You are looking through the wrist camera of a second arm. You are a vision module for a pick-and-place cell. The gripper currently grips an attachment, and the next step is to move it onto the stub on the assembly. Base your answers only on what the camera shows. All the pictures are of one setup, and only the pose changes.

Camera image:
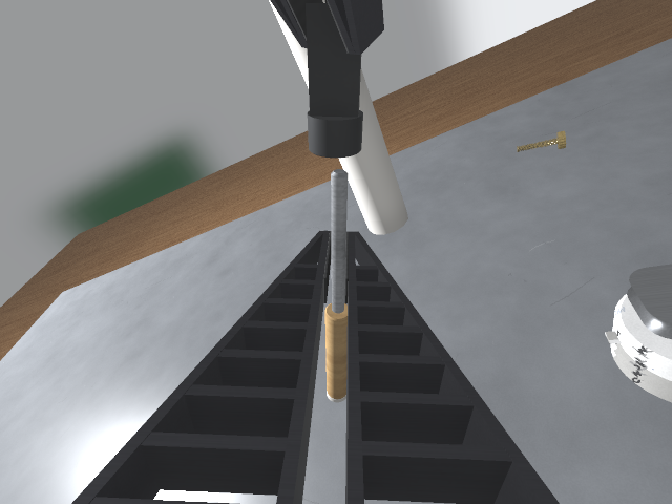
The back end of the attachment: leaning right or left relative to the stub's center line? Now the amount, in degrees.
0.0 degrees

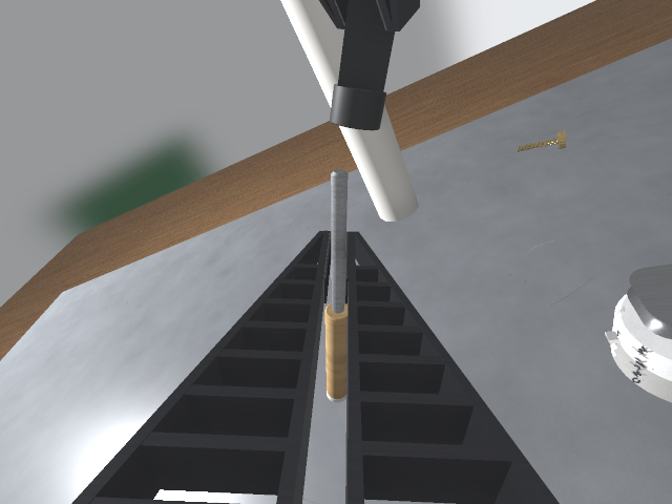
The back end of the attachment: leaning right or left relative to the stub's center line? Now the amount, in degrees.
Right, 7.6 degrees

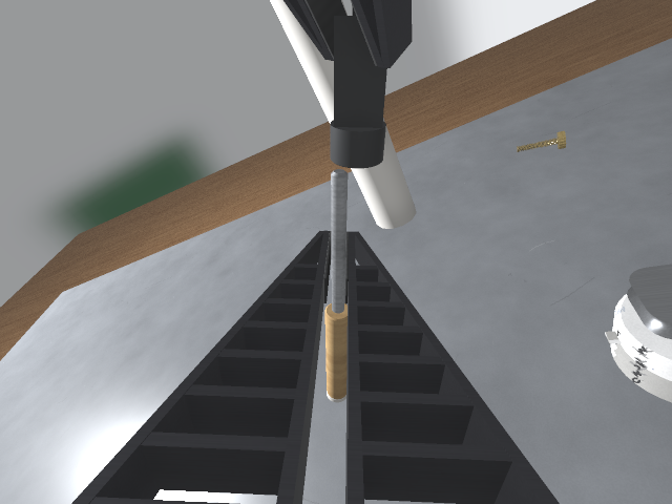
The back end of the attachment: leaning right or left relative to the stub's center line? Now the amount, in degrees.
0.0 degrees

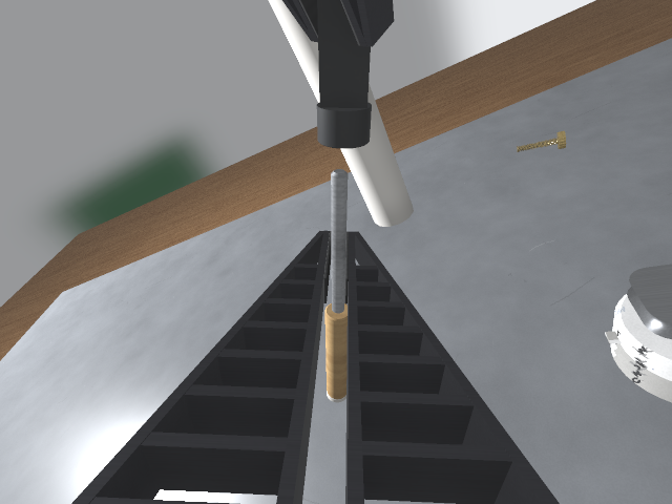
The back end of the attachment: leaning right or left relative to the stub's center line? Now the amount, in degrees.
Left, 0.1 degrees

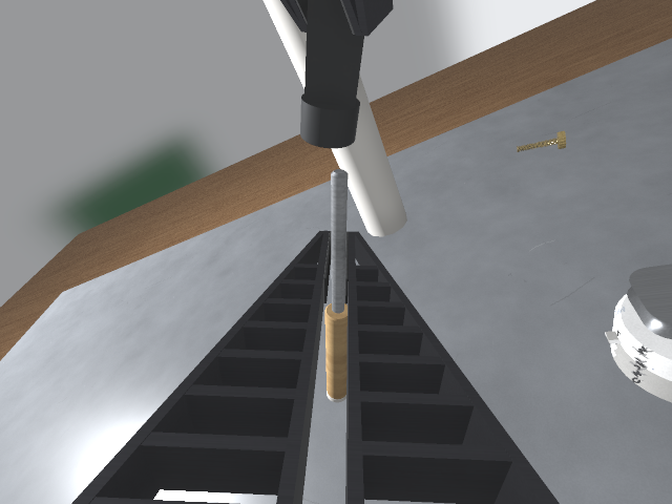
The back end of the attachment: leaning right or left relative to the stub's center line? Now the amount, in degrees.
Right, 5.4 degrees

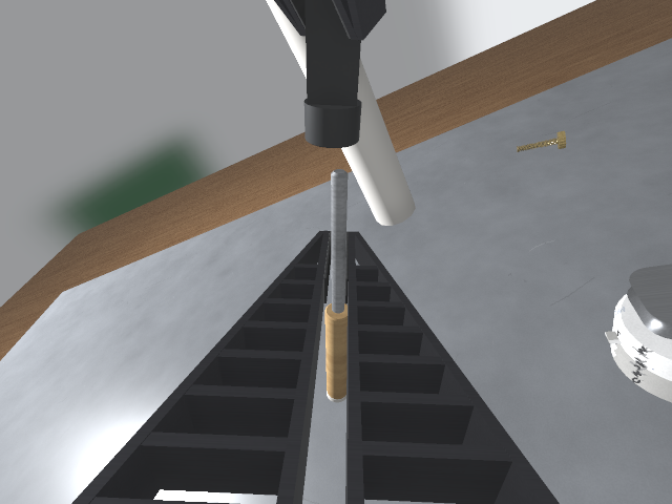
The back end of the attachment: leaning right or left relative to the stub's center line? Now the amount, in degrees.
Right, 1.5 degrees

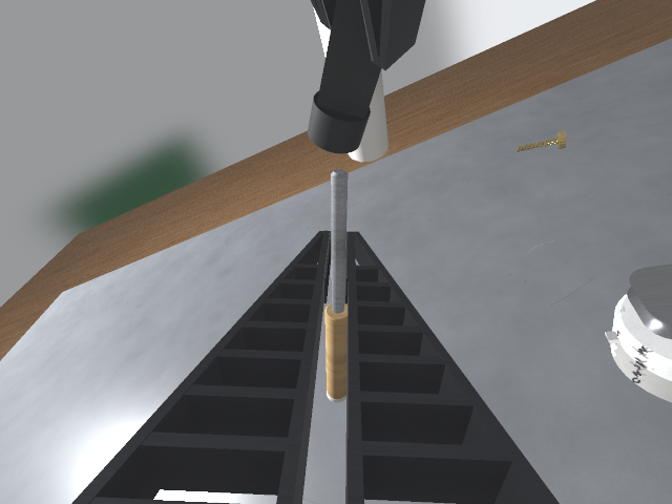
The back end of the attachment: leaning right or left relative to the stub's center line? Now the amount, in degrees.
Right, 12.9 degrees

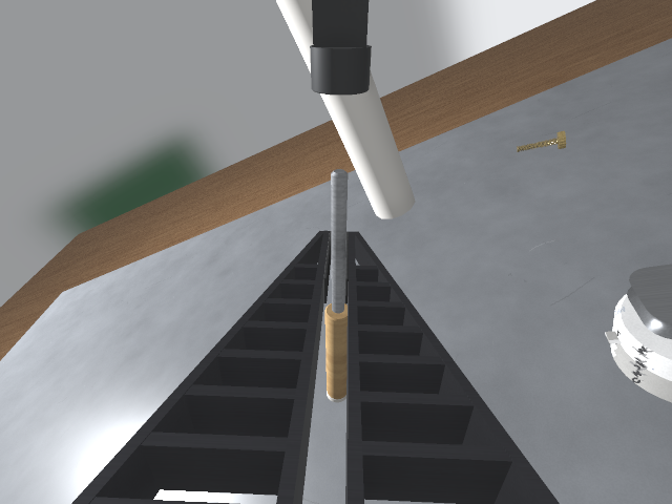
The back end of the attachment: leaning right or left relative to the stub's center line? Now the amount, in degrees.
0.0 degrees
